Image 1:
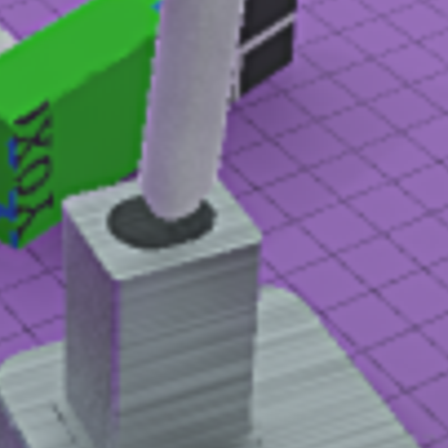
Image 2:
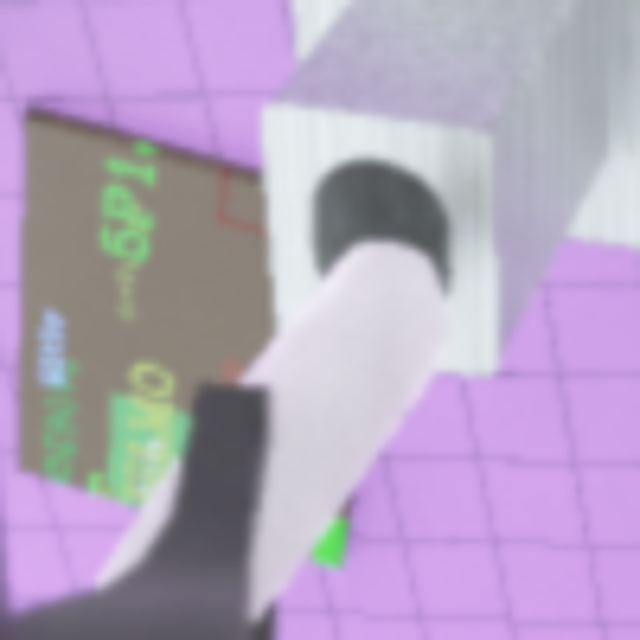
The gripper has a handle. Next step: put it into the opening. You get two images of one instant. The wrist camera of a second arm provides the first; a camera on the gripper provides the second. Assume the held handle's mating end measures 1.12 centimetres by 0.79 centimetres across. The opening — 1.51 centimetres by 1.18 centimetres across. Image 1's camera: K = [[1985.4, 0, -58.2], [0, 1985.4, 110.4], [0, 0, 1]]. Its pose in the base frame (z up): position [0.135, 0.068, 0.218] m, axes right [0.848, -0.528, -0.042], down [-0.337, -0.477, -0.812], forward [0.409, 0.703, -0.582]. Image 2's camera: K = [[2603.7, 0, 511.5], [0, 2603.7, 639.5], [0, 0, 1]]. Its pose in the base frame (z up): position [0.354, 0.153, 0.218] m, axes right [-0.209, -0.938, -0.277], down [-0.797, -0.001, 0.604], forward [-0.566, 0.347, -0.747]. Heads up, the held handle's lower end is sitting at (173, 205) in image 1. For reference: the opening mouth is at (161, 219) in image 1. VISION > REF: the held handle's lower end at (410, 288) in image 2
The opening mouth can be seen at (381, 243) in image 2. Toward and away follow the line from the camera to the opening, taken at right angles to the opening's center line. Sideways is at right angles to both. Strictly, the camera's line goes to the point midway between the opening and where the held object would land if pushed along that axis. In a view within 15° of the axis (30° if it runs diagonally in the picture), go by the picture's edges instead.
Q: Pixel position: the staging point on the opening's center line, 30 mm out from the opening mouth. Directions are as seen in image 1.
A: (166, 33)

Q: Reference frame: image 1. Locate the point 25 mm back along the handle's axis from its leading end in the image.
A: (196, 44)

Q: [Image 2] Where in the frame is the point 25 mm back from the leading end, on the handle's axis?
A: (296, 437)

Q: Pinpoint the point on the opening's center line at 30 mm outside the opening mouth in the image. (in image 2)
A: (246, 453)

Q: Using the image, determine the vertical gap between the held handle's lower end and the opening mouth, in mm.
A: 5.4 mm

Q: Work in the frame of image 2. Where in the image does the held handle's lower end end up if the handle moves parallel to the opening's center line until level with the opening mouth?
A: (431, 253)

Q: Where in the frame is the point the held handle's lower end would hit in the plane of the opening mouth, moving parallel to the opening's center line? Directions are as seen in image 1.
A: (172, 237)

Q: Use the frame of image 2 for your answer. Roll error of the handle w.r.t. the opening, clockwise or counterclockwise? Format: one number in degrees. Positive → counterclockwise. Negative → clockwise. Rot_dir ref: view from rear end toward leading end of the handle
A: 20

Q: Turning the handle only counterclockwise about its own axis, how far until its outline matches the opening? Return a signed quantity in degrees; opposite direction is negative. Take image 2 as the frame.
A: -20

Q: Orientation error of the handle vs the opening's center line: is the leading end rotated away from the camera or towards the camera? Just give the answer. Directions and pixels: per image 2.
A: Away

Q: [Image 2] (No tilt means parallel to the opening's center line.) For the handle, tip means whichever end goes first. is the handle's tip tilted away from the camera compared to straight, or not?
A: yes

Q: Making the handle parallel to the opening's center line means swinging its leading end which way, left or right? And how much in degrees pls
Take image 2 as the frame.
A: Left, 3°

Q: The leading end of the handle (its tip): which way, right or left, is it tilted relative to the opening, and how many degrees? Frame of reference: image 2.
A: Right, 3°

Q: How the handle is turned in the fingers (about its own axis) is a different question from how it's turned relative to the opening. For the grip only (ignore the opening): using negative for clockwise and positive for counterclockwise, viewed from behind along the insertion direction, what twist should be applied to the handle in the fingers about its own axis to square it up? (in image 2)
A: -20°

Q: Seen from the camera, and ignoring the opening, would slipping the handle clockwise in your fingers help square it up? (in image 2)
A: Yes

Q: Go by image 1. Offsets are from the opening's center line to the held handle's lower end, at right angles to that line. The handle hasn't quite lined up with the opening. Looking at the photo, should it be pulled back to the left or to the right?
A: It should be pulled back to the left.

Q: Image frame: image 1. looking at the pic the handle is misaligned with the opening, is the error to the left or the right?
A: to the right

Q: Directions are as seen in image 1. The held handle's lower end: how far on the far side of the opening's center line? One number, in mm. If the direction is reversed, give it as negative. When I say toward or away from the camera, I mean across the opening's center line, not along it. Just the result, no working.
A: -3.9

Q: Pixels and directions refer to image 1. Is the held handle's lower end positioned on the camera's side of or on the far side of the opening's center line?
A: Camera's side
